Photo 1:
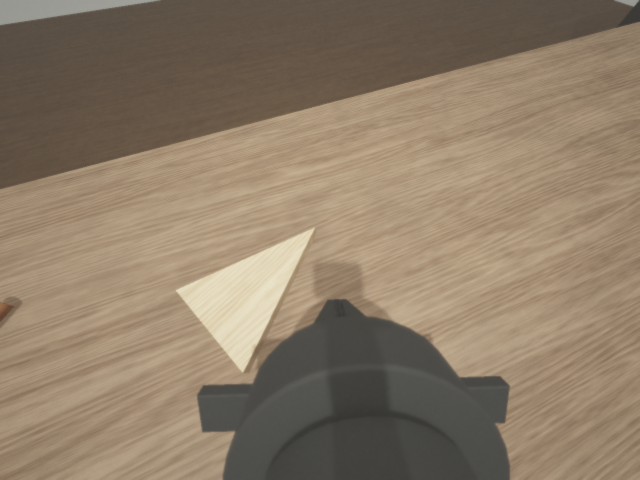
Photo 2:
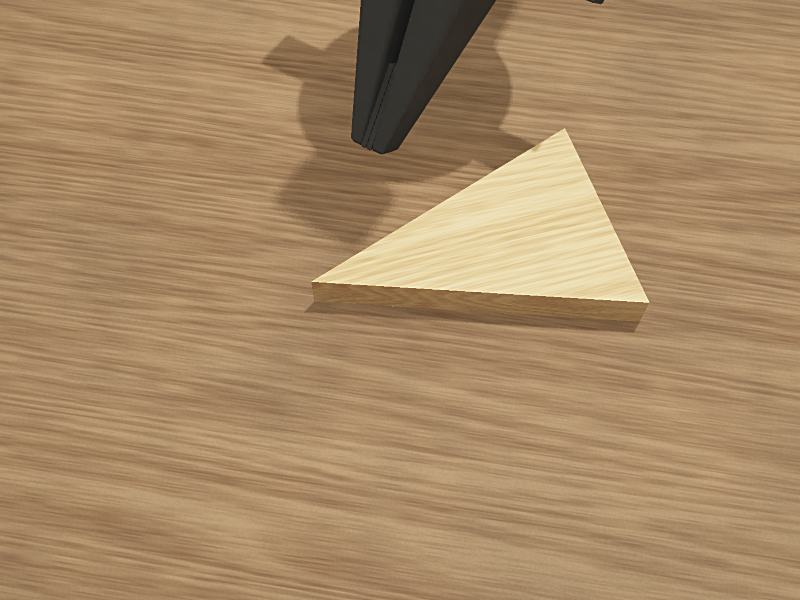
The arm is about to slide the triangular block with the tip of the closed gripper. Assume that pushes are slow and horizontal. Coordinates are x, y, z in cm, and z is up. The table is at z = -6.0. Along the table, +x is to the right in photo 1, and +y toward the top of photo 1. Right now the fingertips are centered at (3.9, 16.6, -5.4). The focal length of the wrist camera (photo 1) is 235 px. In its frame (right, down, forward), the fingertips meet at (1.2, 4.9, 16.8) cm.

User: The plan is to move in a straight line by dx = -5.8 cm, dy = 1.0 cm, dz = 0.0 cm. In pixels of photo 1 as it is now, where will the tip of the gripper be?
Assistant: (258, 295)

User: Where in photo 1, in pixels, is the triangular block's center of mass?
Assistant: (250, 292)

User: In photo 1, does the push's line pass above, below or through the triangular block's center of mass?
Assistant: Through it

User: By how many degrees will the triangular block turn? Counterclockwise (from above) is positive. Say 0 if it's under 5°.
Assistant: 0
